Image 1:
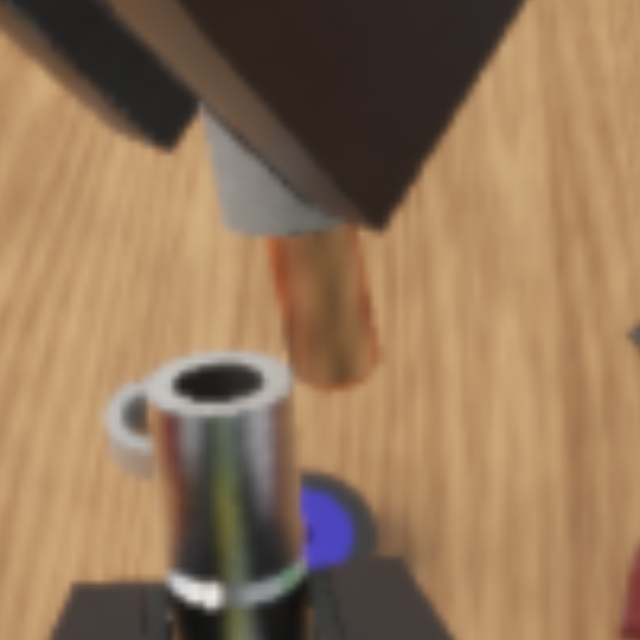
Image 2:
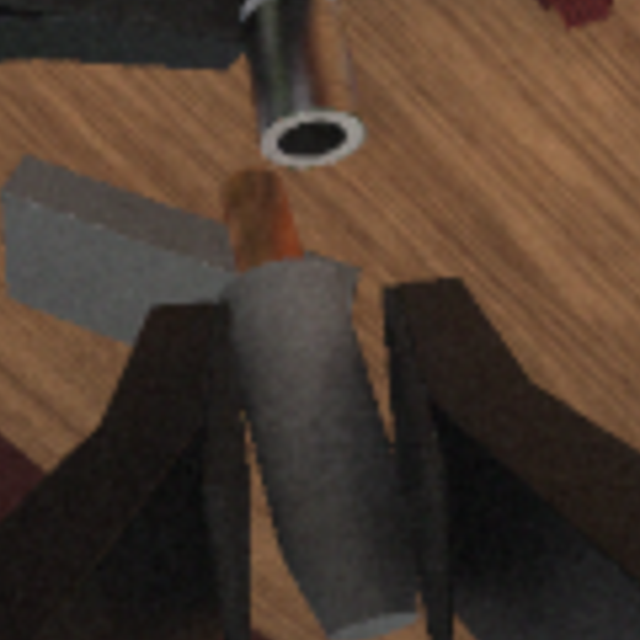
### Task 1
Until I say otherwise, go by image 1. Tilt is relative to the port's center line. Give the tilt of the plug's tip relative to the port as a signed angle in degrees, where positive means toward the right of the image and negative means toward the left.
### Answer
+6°

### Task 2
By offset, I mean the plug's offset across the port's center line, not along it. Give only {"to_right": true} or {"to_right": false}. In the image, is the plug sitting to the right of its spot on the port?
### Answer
{"to_right": true}

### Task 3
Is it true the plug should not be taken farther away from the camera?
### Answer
No

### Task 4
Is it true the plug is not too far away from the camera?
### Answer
Yes
